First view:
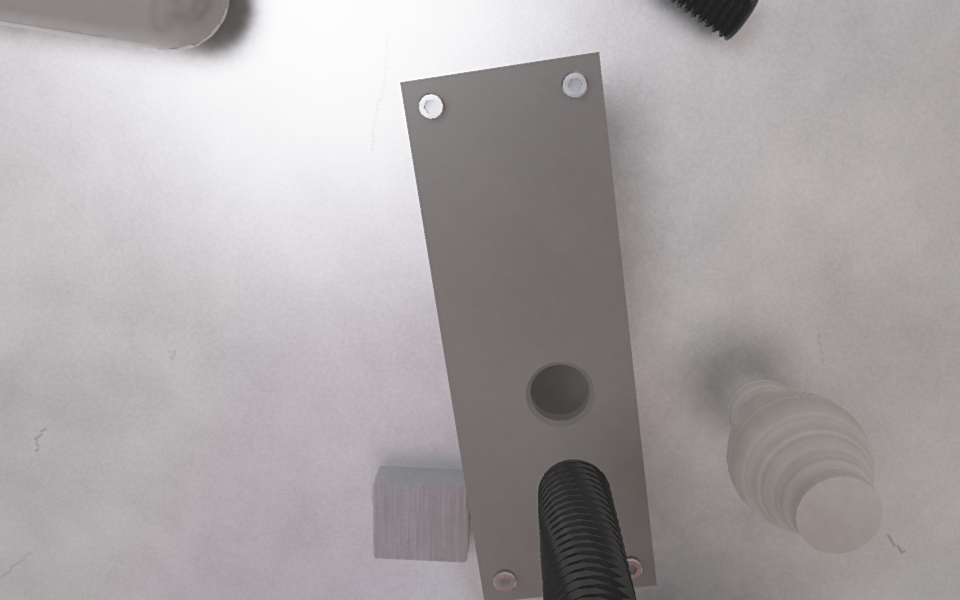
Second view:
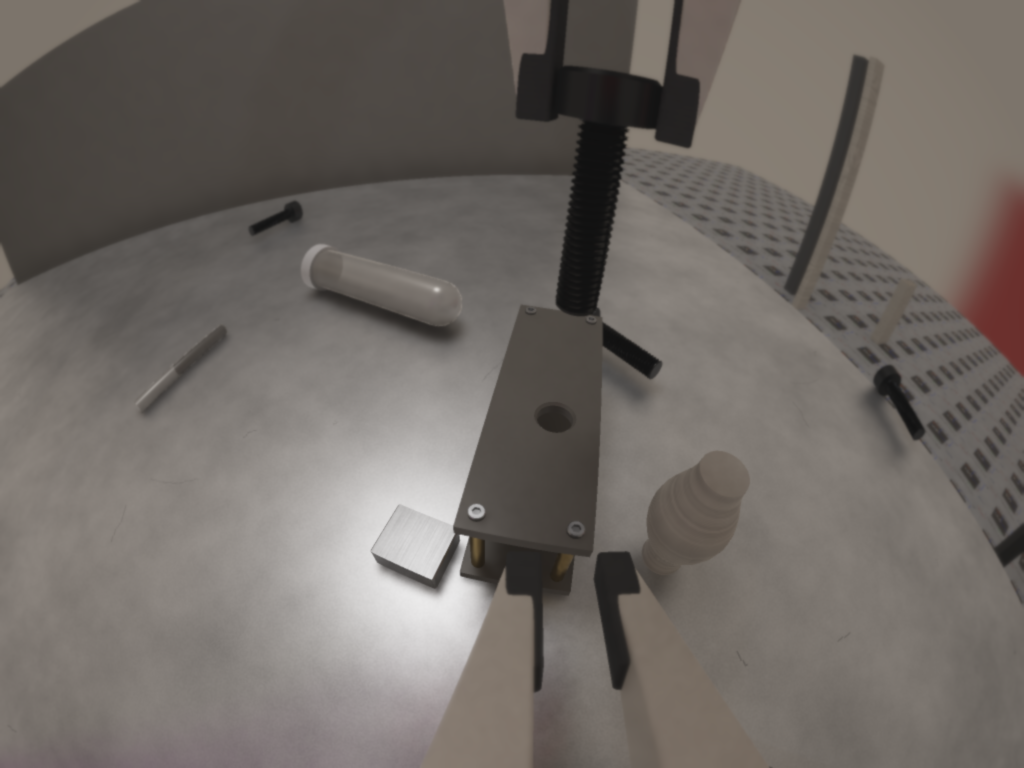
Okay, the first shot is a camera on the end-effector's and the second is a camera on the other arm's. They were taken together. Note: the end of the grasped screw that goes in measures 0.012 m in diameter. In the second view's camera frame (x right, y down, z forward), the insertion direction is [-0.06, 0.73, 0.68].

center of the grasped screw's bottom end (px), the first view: (573, 491)
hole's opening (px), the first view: (560, 394)
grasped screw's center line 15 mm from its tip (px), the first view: (580, 538)
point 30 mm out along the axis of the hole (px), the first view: (567, 453)
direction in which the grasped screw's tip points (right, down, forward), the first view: [0.04, -0.24, 0.97]
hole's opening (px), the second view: (555, 416)
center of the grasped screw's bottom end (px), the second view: (575, 305)
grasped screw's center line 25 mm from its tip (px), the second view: (590, 220)
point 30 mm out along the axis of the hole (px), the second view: (568, 348)
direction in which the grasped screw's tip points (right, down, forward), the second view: [-0.06, 0.73, 0.68]
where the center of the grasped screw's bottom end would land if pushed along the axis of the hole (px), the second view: (555, 416)
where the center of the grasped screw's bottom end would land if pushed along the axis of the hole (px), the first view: (560, 394)

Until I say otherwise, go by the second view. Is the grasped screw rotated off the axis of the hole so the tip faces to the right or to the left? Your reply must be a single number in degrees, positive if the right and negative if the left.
-0.3
